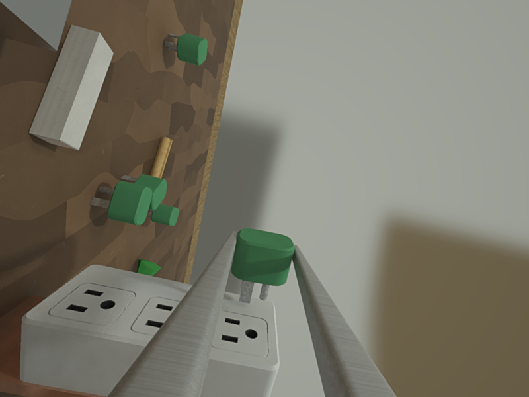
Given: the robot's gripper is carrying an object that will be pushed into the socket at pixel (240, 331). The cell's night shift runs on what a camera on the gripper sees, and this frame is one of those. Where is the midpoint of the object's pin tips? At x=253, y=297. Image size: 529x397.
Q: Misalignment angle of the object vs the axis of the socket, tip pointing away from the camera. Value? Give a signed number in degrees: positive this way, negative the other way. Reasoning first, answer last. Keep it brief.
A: Tip at x=253, y=297
30 mm back along its center line: x=263, y=252
If it were straight, that would be at x=265, y=252
The difference has a component of 0.2 px closer to the camera
At about 0.73 px/mm, that's 0.2 / 0.73 = 0.3 mm
Its back end leans asin(0.3 / 30) = 1° that way, so its tip points farther from the camera
Answer: 1

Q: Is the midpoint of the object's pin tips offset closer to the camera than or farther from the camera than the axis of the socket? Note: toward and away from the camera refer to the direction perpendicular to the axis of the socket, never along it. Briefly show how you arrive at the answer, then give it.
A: Tip at x=253, y=297, socket at x=240, y=331
Gap along the axis ≈ 7.9 mm
Pushed straight in, it lands at x=250, y=308
Its miss has a component of 25.0 px farther from the camera
Scale that way ≈ 1.19 px/mm
Offset = 25.0 / 1.19 = 21.0 mm
Answer: Farther

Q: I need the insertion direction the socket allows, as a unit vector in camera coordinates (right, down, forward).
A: [-0.24, 0.94, 0.23]

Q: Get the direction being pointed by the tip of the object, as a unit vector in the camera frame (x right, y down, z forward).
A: [-0.20, 0.95, 0.23]

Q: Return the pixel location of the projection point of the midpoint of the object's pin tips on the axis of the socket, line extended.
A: x=244, y=319

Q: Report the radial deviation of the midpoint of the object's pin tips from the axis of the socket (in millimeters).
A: 21.0 mm
